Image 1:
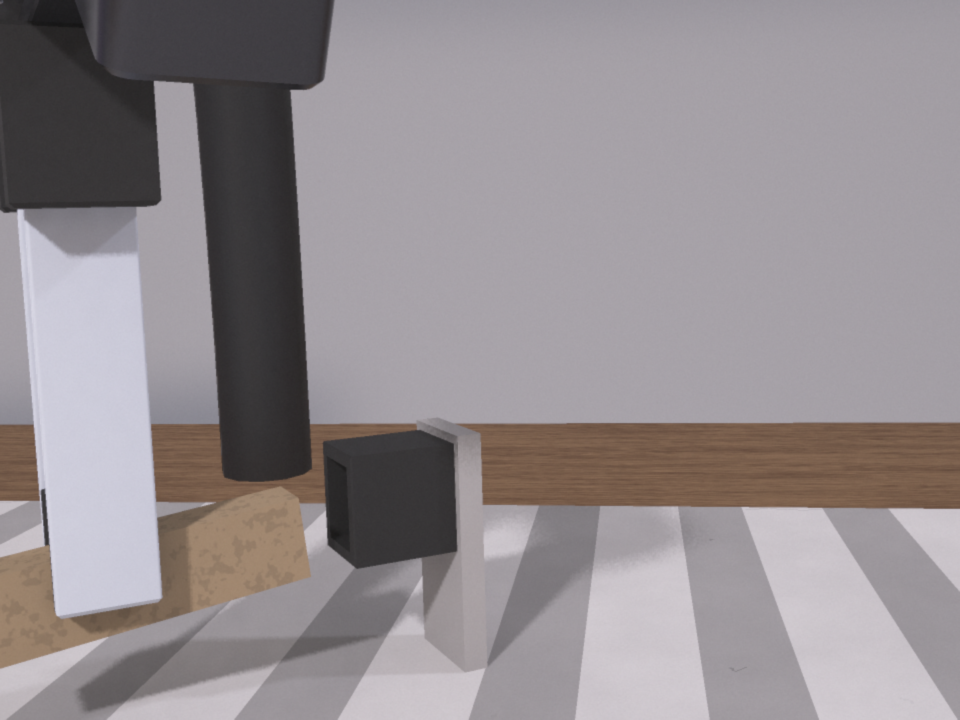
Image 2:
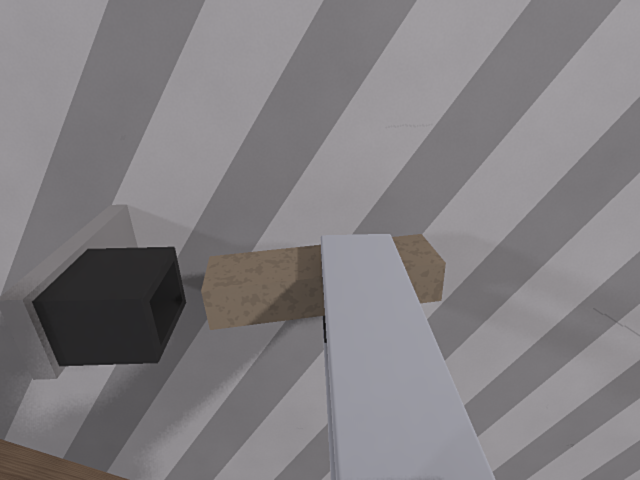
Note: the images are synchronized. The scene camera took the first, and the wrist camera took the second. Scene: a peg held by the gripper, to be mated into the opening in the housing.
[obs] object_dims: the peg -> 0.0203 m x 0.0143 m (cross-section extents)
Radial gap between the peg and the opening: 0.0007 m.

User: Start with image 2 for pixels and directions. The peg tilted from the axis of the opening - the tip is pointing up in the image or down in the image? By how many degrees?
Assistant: down, 5°
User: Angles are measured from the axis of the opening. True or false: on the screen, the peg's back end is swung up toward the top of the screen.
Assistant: True
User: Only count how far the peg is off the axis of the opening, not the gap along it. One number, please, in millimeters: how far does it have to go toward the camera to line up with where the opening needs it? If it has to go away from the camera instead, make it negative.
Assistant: +5.1 mm
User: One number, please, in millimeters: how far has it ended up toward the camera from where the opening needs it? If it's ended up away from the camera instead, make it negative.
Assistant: -5.1 mm
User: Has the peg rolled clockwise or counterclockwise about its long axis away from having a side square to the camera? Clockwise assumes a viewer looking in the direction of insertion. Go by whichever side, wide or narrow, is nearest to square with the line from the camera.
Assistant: counterclockwise
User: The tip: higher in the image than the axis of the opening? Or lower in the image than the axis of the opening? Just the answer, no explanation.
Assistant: higher
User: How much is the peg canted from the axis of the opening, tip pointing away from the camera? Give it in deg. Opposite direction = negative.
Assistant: -4
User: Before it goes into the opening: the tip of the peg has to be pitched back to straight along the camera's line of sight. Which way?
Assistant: Away from the lens
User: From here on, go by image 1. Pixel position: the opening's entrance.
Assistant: [338, 503]
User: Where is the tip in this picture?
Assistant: [295, 530]
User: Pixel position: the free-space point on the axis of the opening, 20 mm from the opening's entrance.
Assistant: [260, 514]
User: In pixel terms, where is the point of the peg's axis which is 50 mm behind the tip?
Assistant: [88, 587]
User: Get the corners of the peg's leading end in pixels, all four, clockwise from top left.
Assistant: [280, 486], [298, 498], [311, 576], [292, 561]
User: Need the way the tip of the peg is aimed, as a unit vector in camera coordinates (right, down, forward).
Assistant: [0.87, -0.19, 0.45]
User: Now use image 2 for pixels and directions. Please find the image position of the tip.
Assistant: [209, 291]
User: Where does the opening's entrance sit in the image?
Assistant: [167, 301]
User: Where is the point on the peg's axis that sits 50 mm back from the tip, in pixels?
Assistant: [364, 273]
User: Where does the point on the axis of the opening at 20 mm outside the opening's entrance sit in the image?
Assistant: [234, 299]
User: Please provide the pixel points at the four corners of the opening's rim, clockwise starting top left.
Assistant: [174, 260], [182, 300], [160, 346], [149, 301]
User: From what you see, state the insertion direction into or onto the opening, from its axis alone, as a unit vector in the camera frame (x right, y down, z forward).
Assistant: [-1.00, 0.02, -0.03]
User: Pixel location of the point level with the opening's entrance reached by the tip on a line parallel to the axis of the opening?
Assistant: [174, 292]
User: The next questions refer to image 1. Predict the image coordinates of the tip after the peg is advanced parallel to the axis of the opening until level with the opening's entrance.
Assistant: [338, 524]
